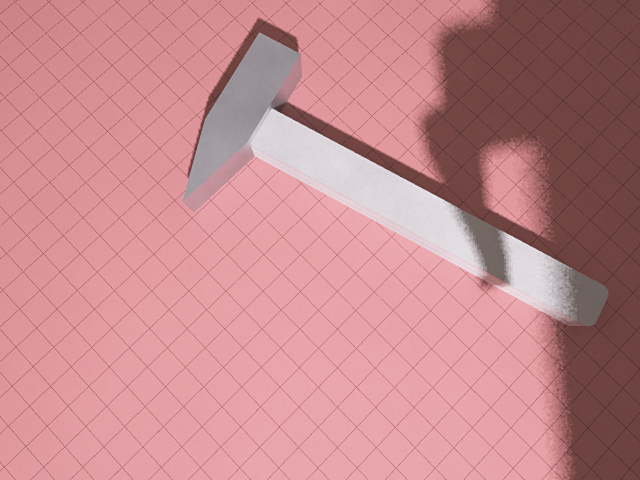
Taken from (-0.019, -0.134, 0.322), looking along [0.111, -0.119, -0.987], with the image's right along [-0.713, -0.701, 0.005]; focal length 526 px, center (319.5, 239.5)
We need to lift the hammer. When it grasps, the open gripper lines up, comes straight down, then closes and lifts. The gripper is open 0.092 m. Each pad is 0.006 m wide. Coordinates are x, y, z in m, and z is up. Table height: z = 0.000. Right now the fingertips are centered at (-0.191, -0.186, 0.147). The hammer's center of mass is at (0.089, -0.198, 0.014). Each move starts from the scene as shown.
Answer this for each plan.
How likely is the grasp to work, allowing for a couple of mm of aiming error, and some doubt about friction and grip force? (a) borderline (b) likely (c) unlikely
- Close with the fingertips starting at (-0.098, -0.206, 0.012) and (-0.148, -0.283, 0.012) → c
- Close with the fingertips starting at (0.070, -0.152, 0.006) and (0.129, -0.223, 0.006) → c
